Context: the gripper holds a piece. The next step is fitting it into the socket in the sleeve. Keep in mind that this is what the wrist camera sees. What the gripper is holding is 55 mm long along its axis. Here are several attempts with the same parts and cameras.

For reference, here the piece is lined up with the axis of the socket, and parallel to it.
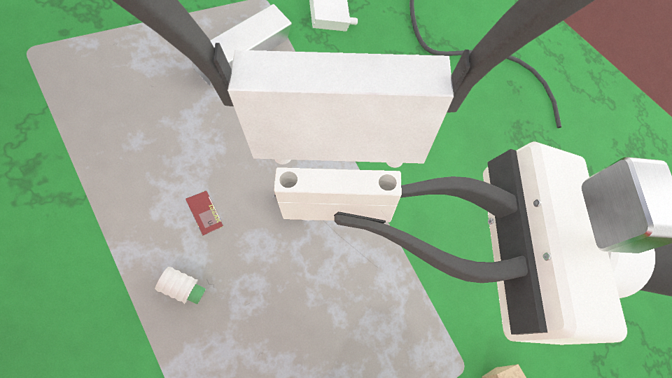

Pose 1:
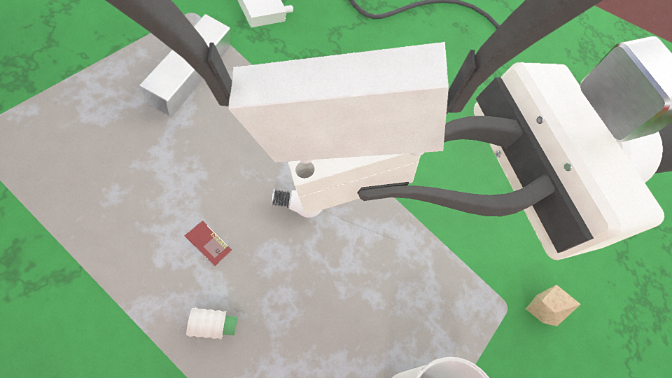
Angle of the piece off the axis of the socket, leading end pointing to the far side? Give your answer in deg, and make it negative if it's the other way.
3

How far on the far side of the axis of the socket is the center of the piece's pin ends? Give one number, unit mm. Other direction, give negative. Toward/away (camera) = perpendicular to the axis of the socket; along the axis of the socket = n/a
-3.6

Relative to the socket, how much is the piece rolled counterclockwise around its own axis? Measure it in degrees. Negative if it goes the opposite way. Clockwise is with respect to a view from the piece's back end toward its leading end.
-18

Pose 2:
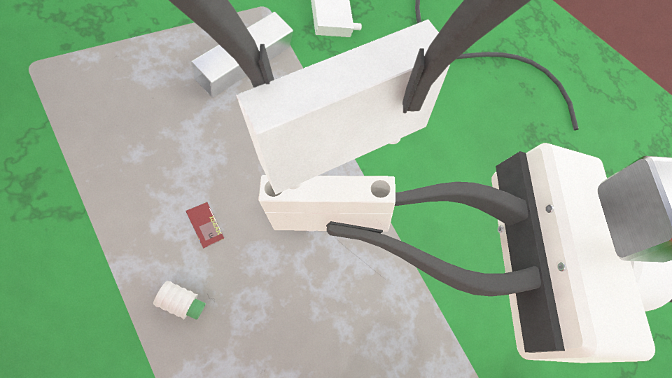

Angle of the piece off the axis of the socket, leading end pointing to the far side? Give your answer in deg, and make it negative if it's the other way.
2

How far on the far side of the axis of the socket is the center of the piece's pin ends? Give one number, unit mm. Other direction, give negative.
7.7

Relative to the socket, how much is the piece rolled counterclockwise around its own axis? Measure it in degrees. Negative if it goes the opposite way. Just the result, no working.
29

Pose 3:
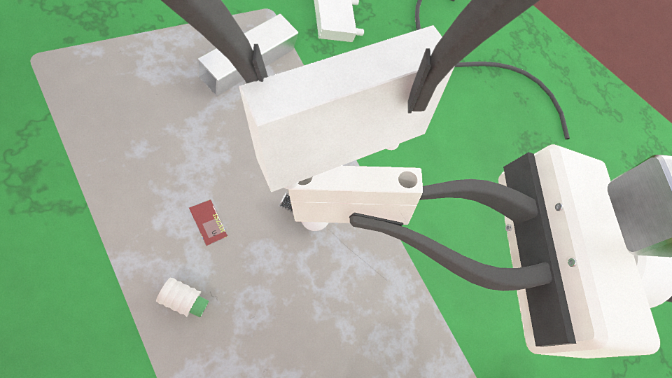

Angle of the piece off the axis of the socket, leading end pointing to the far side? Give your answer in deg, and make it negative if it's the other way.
0

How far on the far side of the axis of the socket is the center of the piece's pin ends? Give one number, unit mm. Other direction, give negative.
0.6

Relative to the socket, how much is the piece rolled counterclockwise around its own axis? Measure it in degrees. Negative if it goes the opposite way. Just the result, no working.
27

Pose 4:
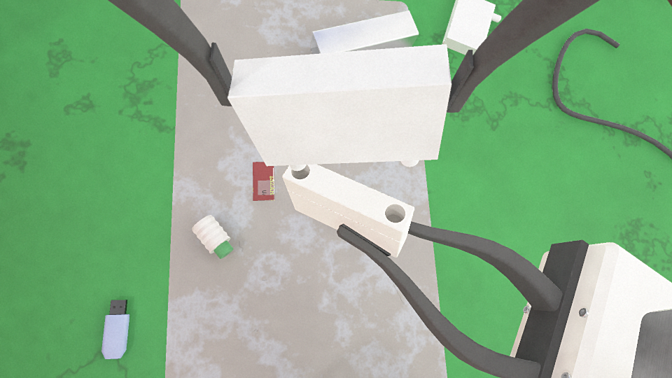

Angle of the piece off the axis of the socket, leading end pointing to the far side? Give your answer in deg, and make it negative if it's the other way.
-1

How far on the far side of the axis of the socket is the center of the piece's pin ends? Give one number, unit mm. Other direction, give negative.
7.5

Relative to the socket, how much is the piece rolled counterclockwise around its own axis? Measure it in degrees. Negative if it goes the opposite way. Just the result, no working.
26

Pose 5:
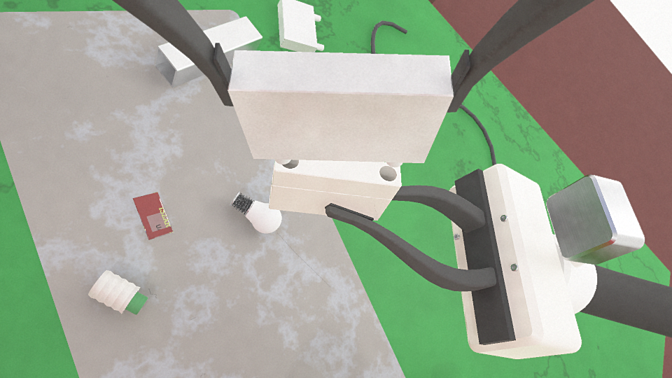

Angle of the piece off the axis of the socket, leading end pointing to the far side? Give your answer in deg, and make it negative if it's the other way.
9

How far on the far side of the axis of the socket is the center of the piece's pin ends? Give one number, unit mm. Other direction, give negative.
-7.2

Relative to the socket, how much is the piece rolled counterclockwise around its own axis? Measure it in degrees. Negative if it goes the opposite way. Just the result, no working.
0

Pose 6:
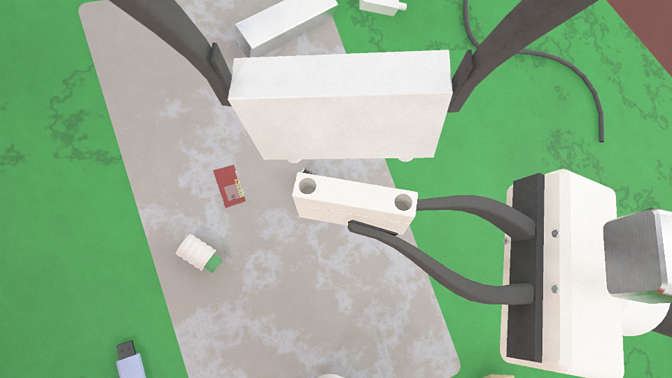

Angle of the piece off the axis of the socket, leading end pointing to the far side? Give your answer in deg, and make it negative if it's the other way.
-2

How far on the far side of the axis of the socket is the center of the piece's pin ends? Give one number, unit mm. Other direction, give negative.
7.6

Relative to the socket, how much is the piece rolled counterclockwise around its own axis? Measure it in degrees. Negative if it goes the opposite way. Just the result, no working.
9

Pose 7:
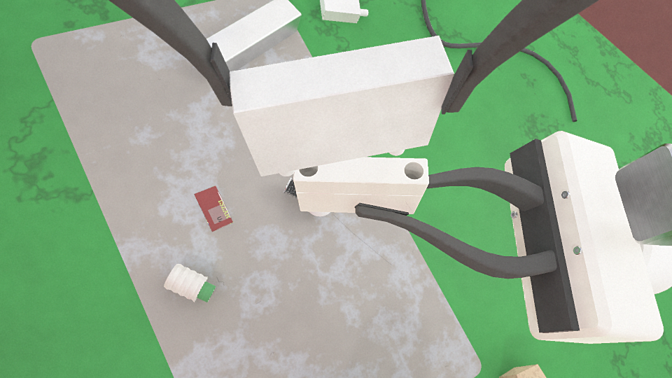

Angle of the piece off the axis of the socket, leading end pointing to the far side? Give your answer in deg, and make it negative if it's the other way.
0

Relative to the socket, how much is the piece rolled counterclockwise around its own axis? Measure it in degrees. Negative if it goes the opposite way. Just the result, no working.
13
